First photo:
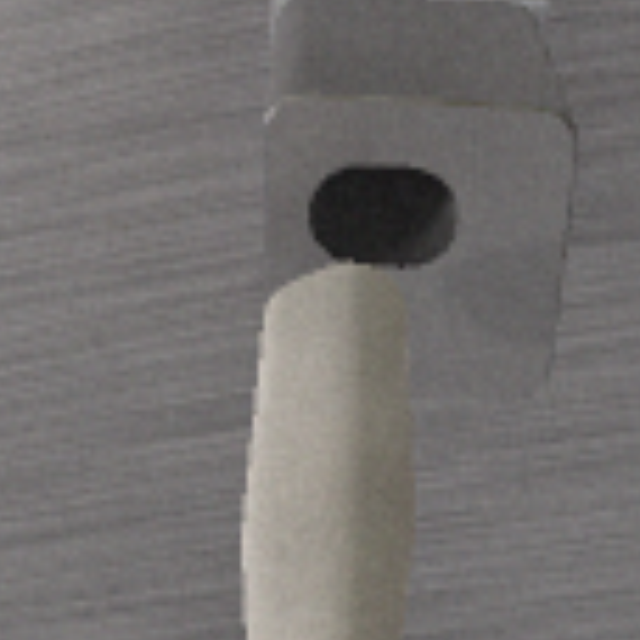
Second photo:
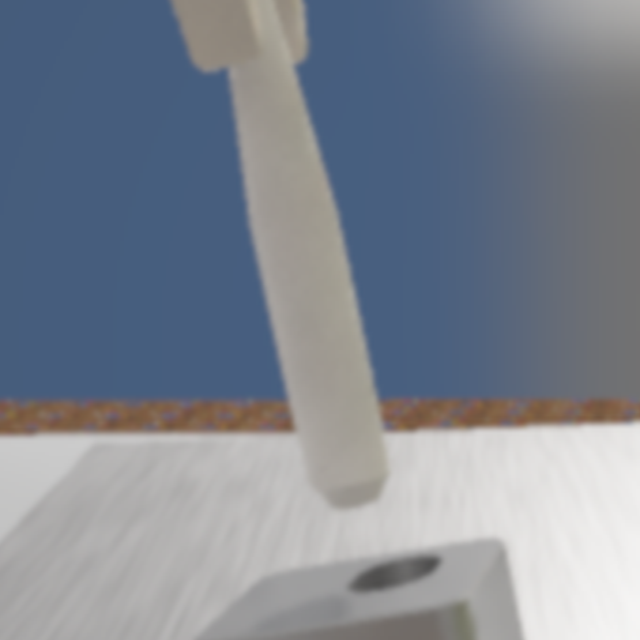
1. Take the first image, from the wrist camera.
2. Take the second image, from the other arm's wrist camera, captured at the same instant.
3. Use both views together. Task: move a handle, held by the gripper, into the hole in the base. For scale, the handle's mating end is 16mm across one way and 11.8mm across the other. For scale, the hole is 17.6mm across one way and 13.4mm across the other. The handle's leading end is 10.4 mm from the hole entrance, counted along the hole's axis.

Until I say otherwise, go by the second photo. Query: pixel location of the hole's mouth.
(395, 573)
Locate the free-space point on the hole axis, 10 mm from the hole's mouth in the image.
(380, 507)
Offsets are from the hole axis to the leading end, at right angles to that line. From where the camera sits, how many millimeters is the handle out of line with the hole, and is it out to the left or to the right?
3.5 mm, to the left
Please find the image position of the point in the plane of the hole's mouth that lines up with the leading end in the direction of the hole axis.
(369, 568)
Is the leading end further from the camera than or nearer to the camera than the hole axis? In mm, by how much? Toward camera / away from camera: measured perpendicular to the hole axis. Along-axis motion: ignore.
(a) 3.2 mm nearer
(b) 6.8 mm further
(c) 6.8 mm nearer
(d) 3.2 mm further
b
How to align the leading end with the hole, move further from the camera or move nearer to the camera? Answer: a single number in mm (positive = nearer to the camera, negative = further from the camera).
6.8
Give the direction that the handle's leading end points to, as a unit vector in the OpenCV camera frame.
[0.19, 0.97, 0.12]
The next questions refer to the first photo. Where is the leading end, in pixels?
(335, 298)
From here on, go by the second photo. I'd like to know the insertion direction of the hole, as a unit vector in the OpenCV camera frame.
[0.19, 0.97, 0.12]
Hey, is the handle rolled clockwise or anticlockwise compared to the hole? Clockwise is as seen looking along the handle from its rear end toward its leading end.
anticlockwise
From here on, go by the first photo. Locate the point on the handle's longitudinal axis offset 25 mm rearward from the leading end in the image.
(331, 422)
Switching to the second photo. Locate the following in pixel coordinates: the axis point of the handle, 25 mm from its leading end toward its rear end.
(319, 339)
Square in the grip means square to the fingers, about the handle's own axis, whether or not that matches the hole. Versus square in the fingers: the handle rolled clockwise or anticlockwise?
anticlockwise
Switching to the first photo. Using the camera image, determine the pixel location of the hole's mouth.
(384, 217)
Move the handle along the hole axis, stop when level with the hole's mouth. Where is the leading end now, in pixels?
(336, 255)
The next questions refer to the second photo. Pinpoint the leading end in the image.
(354, 502)
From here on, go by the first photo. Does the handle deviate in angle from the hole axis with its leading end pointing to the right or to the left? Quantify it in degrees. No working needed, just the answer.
0 degrees
